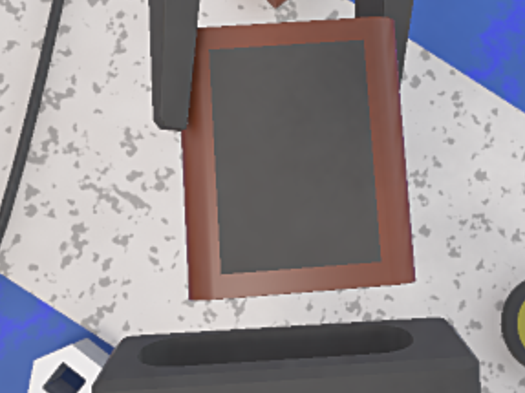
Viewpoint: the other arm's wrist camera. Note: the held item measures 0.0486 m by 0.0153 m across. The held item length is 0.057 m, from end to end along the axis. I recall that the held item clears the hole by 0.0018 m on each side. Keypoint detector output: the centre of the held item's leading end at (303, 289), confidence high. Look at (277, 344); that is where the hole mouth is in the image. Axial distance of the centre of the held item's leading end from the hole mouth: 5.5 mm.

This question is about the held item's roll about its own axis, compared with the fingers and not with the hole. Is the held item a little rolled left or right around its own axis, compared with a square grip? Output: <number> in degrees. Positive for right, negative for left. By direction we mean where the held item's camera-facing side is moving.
-25

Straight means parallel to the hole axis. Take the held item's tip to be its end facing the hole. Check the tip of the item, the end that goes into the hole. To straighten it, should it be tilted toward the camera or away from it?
Away from it

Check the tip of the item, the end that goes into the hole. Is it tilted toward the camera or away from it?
Toward the camera

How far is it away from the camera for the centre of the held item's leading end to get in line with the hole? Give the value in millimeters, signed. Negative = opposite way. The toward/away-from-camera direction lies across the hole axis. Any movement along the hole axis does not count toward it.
-20.0

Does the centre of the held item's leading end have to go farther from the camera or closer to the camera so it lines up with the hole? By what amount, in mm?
closer, 20.0 mm

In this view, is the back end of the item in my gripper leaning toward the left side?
Yes

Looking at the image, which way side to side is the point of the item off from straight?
Right
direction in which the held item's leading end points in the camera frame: [0.07, 0.99, -0.14]
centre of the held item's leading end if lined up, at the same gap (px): (276, 315)
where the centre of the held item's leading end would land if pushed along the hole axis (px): (304, 315)
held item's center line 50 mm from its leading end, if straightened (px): (295, 57)
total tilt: 9°
